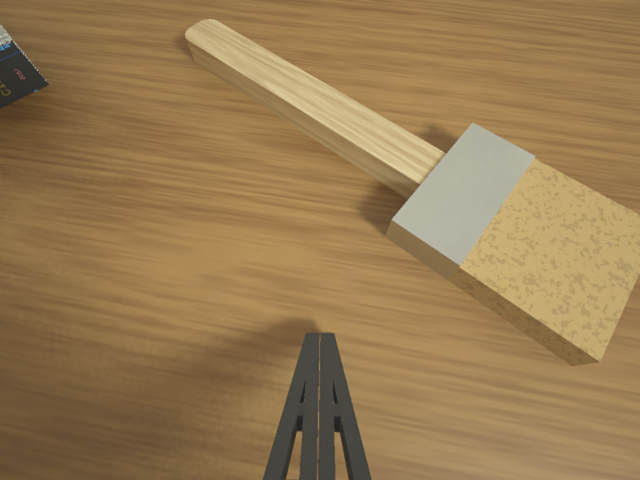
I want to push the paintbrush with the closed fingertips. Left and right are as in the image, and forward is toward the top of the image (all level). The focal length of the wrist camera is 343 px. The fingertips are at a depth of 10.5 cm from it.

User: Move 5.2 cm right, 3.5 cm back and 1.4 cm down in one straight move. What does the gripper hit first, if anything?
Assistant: The table

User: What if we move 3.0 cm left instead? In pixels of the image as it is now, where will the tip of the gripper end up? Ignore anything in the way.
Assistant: (222, 338)

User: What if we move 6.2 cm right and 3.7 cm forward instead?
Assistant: (496, 232)
